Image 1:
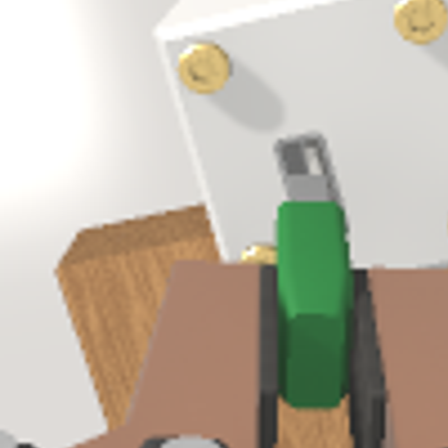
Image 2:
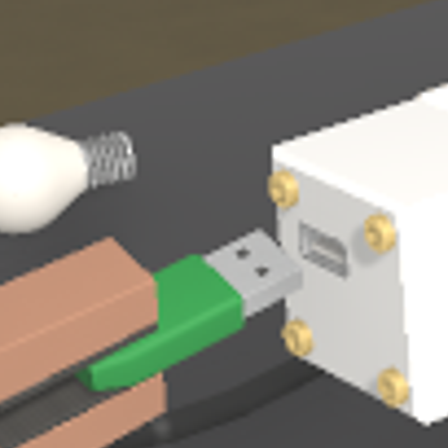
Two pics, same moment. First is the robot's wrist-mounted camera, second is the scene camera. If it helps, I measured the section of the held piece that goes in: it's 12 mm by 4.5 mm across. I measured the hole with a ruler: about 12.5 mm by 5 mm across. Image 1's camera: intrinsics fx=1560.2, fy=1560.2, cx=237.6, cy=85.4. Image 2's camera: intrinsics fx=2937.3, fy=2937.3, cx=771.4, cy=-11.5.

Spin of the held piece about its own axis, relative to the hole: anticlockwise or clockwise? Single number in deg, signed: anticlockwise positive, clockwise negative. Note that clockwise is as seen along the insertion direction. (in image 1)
-17.7
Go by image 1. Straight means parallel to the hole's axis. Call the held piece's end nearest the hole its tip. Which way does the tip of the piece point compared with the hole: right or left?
Left
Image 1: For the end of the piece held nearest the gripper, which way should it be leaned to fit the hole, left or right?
left
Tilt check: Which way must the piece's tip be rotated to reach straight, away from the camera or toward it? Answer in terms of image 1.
The tip must be rotated 3.7° toward the camera.
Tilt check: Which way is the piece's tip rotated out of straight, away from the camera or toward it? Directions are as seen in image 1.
The tip is rotated 3.7° away from the camera.
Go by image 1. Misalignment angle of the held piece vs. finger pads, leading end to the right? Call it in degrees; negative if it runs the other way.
0.0
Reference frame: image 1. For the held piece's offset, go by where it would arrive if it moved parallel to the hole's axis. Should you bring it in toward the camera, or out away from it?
In toward the camera
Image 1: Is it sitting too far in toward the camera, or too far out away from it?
Too far out away from it
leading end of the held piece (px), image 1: [305, 221]
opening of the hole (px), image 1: [311, 188]
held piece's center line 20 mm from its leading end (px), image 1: [310, 286]
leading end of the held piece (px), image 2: [282, 257]
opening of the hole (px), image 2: [323, 250]
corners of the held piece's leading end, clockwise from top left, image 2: [260, 228], [303, 267], [304, 287], [261, 248]
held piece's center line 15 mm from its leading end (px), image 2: [204, 297]
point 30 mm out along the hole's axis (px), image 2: [164, 307]
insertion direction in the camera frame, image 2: [0.73, -0.24, 0.63]
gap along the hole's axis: 0.68 cm
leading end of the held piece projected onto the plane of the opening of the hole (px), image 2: [316, 245]
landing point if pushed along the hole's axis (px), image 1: [312, 201]
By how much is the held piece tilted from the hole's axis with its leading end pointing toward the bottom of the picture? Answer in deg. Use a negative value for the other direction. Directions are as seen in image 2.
-6.9
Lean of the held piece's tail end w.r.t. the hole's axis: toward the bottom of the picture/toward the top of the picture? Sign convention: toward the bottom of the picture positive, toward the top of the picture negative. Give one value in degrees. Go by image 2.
6.9
